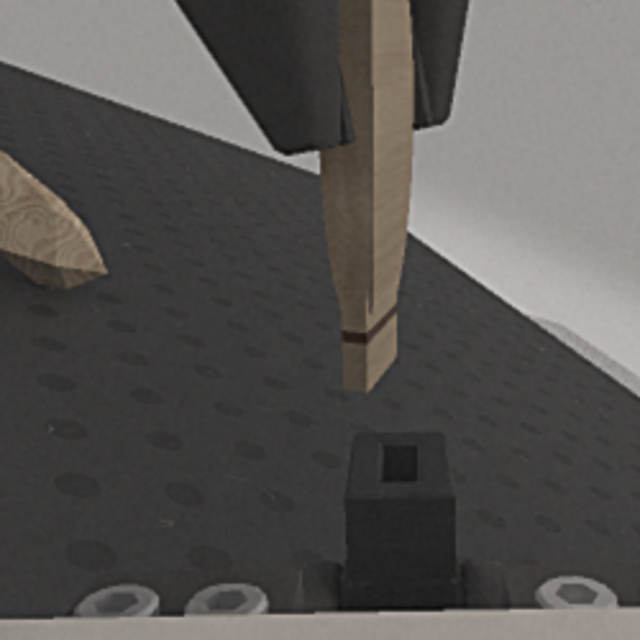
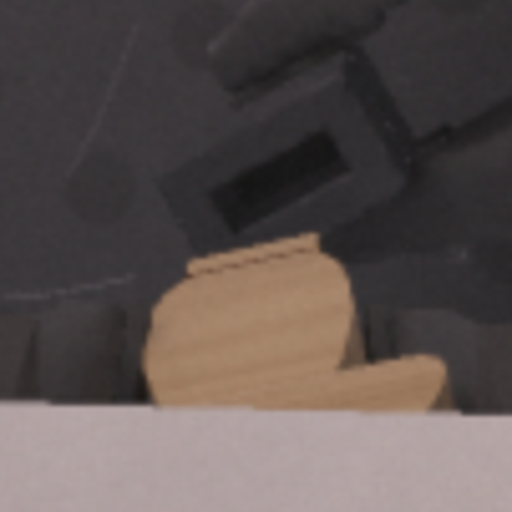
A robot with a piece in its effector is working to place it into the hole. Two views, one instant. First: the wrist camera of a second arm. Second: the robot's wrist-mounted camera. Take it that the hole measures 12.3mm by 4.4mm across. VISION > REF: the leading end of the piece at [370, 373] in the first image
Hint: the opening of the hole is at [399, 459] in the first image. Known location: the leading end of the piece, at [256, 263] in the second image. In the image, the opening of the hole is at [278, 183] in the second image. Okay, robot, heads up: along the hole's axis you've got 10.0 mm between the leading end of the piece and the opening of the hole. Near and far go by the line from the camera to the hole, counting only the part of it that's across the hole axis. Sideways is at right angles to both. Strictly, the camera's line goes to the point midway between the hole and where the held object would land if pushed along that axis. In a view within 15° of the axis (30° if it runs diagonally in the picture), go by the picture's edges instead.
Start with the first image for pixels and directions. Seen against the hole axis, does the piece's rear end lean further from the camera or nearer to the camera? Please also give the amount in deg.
Nearer, 9 degrees
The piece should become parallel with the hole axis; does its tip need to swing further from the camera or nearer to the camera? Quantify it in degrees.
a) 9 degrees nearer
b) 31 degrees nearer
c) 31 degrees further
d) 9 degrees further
a
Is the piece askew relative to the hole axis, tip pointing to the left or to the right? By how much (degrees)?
Left, 1 degree
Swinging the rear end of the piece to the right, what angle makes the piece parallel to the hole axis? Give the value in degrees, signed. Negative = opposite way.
-1
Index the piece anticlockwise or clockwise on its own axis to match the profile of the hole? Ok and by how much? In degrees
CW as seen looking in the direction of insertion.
Anticlockwise, 18 degrees
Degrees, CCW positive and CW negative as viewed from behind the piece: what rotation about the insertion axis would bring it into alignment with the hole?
18°
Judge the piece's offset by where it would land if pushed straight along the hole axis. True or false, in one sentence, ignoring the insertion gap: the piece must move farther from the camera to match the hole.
False, it must not move farther from the camera.
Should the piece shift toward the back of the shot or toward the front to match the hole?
Toward the front
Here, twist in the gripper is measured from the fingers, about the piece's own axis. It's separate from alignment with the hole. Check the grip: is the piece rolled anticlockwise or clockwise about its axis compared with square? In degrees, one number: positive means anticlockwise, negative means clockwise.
14
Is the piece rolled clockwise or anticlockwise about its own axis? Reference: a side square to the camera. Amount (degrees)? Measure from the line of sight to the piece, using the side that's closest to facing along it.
Clockwise, 20 degrees
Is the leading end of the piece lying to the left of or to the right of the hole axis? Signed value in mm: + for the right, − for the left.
-3.3
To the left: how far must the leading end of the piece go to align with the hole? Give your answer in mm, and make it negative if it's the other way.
-3.3
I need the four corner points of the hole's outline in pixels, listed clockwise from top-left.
[382, 441], [416, 441], [419, 480], [380, 480]
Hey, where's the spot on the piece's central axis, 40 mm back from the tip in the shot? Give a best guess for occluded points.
[368, 2]
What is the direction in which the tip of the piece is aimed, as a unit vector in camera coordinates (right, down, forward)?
[-0.01, 0.90, 0.43]
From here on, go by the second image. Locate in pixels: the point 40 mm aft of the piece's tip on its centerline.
[257, 402]
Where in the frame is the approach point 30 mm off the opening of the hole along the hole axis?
[232, 287]
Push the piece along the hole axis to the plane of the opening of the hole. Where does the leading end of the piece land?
[269, 230]
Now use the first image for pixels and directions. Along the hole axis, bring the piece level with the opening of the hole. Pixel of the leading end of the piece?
[372, 451]
